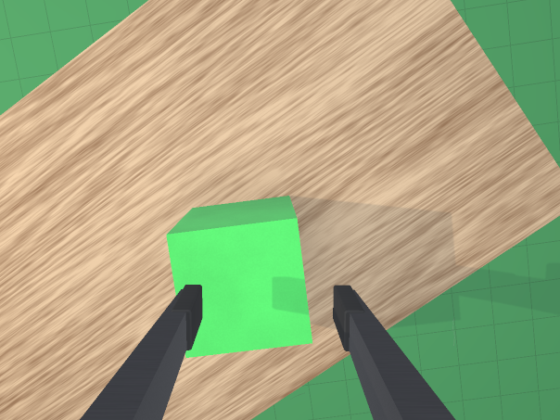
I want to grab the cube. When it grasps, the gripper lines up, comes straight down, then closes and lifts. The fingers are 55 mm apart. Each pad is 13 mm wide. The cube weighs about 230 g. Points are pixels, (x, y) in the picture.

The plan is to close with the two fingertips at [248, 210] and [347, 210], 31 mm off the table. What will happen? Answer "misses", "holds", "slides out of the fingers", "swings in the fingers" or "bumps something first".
bumps something first
